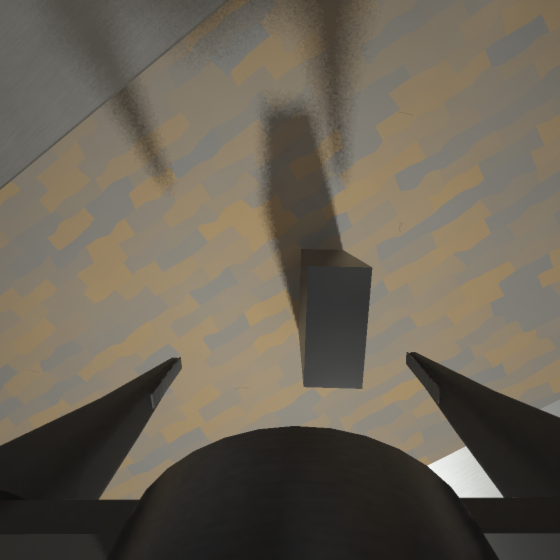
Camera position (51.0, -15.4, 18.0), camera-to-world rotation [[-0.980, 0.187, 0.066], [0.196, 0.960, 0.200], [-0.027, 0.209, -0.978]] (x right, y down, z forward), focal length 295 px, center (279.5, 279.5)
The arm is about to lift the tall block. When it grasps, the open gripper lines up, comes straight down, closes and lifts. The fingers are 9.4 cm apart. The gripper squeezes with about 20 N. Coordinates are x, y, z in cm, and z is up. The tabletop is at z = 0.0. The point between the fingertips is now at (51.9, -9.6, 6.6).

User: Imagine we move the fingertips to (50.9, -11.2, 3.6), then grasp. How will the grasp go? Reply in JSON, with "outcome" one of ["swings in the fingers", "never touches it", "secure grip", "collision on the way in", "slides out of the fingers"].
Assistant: {"outcome": "secure grip"}

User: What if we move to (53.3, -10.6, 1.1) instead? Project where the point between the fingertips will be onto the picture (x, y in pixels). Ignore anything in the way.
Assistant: (266, 305)

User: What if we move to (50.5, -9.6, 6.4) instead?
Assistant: (325, 352)
